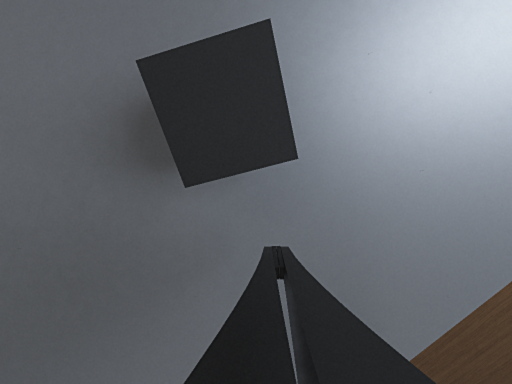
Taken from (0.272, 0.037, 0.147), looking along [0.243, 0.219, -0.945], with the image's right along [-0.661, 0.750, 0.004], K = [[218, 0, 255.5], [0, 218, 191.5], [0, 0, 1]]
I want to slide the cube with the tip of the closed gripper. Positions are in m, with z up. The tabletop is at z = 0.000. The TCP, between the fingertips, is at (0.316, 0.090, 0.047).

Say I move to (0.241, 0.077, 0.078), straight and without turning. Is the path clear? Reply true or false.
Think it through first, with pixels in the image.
Path of the gripper's tip: (275, 251) to (421, 127)
Height above the table: 0.047 m to 0.078 m
Nothing is in the way.
Answer: true

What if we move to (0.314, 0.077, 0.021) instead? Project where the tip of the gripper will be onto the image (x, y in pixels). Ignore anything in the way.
(260, 214)

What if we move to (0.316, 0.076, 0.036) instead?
(256, 225)
